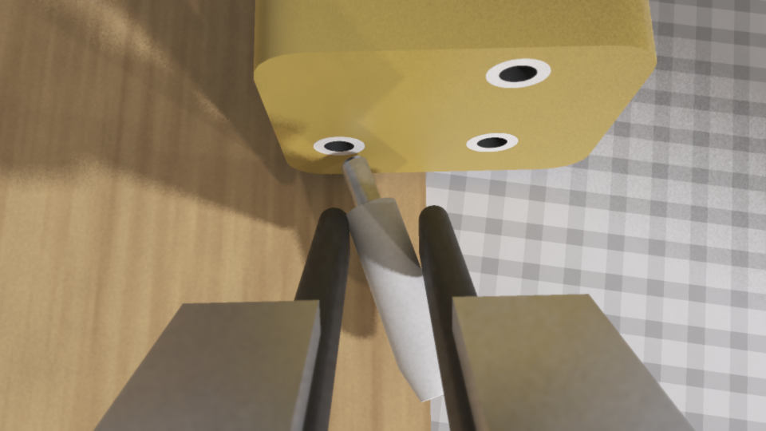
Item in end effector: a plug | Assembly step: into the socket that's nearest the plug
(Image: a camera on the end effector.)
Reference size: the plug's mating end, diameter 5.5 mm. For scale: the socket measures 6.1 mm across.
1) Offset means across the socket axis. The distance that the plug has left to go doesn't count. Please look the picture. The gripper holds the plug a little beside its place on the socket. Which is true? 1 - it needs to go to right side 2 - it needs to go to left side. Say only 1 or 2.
2

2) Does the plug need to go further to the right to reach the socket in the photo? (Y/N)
N

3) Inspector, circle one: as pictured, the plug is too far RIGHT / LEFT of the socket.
Right

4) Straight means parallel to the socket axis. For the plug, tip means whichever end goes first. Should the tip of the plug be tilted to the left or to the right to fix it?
The tip should be tilted to the right.

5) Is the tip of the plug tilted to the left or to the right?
The tip is tilted to the left.

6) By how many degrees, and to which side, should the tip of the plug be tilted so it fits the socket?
18° to the right

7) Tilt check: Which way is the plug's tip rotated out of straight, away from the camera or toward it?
The tip is rotated 2° away from the camera.

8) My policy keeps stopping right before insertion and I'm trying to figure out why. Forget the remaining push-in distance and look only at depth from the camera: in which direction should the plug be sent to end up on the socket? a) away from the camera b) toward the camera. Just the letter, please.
b
